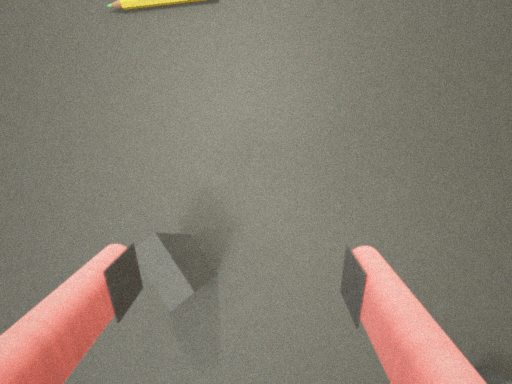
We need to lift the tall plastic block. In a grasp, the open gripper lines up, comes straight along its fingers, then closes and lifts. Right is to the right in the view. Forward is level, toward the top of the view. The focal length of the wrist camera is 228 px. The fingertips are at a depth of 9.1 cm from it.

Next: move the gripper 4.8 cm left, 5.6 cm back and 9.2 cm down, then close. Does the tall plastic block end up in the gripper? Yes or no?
No

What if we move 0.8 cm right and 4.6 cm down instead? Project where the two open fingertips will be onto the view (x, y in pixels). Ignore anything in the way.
[192, 256] and [329, 258]

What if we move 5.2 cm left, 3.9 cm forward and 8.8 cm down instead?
[138, 203] and [237, 203]

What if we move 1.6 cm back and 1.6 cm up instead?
[107, 323] and [364, 329]

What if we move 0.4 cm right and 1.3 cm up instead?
[131, 270] and [368, 273]

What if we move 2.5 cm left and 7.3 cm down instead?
[159, 253] and [272, 254]

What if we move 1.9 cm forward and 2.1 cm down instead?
[164, 221] and [326, 222]
